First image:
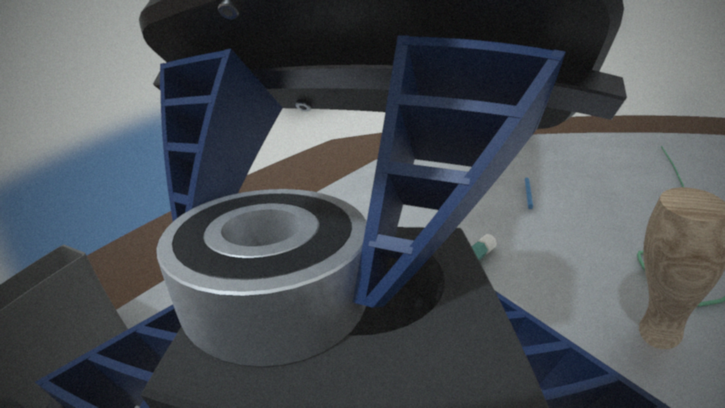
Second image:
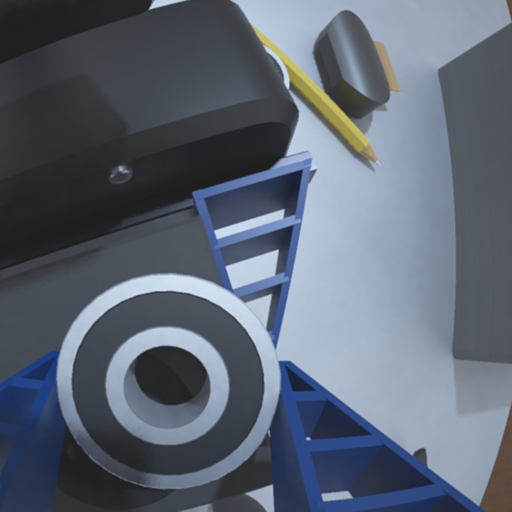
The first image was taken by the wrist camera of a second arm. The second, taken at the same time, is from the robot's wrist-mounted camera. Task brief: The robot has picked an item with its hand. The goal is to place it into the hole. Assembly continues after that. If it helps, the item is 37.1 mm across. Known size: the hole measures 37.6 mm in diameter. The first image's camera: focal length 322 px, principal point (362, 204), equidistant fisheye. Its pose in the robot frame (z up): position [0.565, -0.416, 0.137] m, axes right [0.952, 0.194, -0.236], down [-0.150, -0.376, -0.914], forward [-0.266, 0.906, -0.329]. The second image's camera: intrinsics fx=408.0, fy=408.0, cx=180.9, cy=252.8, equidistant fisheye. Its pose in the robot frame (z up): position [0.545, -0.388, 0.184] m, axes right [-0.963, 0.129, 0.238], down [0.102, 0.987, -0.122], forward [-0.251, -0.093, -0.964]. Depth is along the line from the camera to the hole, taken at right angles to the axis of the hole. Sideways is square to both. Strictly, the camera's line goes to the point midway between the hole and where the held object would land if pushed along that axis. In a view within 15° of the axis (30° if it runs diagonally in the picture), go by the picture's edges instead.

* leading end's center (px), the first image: (270, 291)
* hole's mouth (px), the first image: (355, 271)
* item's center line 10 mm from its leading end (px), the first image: (263, 247)
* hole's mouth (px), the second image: (108, 431)
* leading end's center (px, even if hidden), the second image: (170, 371)
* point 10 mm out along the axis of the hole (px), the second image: (98, 449)
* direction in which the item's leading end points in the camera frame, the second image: [0.02, 0.09, 1.00]
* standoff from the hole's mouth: 0 mm
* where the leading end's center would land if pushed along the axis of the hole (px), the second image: (170, 370)
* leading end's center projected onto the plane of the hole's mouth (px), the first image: (270, 293)

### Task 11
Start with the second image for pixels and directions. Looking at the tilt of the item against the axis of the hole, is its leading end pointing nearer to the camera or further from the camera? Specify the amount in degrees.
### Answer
0.0 degrees

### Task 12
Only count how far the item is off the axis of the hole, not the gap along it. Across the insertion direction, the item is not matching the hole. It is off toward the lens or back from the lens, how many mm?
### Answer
Toward the lens, 17 mm.

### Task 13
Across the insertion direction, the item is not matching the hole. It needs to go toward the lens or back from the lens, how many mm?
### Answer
Back from the lens, 17 mm.

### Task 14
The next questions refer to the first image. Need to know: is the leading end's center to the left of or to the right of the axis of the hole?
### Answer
left

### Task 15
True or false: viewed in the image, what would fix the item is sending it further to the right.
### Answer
True
